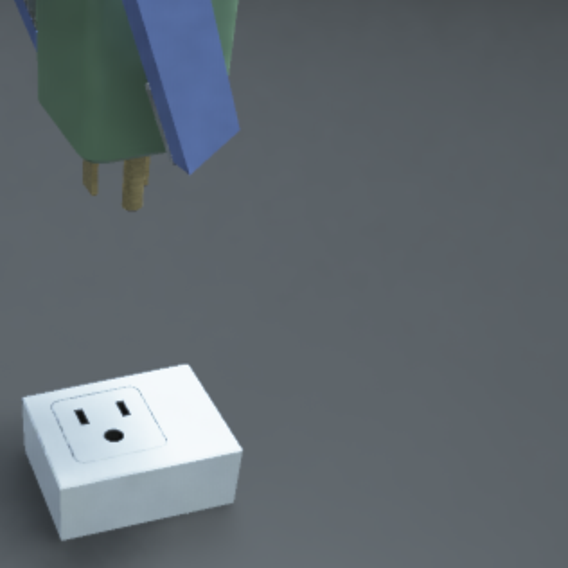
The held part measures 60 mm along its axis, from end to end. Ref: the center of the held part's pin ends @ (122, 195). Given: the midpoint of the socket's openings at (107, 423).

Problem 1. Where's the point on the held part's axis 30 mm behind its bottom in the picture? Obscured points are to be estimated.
(129, 53)

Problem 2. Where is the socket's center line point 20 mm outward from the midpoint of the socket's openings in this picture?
(109, 364)

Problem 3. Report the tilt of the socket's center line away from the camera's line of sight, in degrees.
52 degrees

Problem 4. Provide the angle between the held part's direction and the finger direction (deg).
28 degrees

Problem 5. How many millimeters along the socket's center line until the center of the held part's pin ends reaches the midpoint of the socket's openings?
66 mm

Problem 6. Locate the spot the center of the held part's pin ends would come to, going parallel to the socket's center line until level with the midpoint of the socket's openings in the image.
(115, 420)

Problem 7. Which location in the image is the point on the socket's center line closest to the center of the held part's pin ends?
(113, 197)

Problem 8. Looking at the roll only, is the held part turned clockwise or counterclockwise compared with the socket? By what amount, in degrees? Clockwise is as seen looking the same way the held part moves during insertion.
Counterclockwise, 2 degrees

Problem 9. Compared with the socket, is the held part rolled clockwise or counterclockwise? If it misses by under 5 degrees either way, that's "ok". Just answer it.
ok

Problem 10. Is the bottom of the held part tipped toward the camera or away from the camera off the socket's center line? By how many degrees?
Away, 1 degree

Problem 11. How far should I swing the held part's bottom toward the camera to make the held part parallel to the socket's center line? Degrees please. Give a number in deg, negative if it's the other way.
1
